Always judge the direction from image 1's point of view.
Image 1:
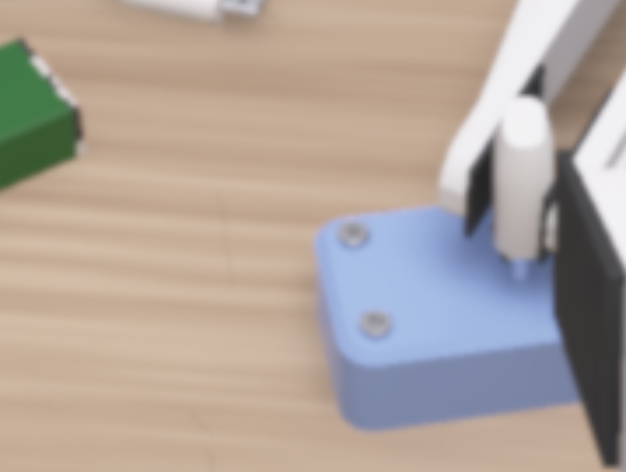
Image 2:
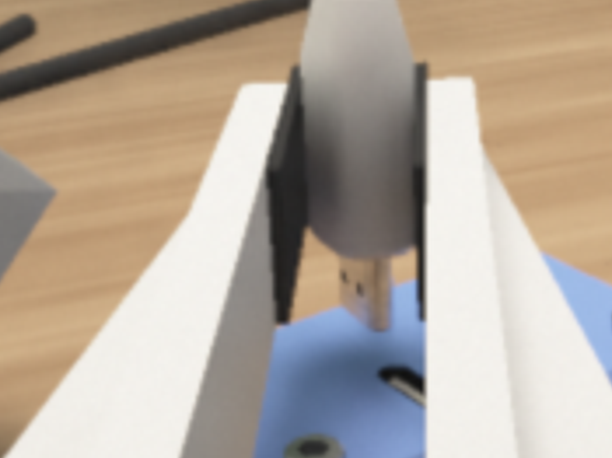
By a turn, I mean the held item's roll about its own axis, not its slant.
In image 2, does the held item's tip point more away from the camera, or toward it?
Away

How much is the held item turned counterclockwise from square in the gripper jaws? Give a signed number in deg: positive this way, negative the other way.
24
